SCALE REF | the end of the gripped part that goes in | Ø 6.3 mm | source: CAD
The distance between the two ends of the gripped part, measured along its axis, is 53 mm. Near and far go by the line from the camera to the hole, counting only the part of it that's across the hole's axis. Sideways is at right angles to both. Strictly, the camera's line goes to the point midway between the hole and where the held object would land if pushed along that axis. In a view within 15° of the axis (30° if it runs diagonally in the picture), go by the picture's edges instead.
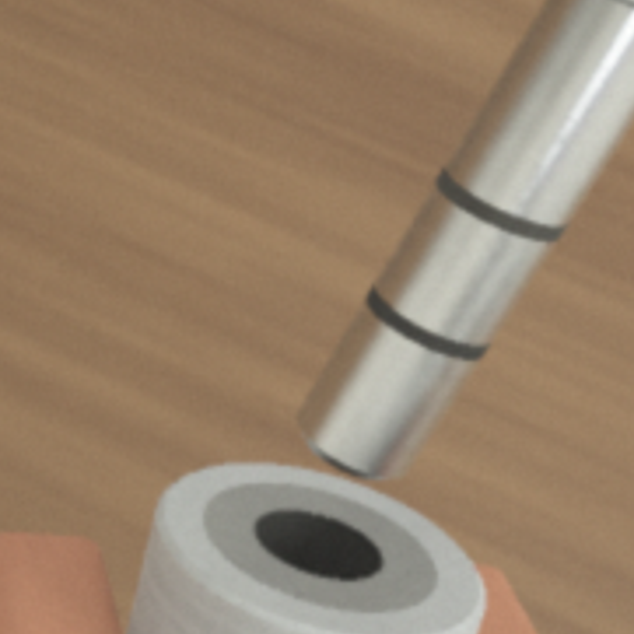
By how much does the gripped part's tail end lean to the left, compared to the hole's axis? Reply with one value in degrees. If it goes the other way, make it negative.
-13
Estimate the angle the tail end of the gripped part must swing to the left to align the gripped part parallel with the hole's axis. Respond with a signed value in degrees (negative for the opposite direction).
13
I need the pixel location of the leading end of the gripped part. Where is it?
[343, 454]
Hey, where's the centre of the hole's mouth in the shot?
[317, 544]
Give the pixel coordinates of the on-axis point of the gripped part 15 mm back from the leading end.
[481, 232]
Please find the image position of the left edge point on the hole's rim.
[254, 524]
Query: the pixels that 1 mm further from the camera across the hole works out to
8.9
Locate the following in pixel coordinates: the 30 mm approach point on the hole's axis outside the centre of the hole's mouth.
[454, 58]
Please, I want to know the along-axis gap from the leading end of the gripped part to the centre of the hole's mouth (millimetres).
6
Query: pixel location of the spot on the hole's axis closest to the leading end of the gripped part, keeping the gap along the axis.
[343, 452]
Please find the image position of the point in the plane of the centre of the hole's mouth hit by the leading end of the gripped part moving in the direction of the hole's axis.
[318, 546]
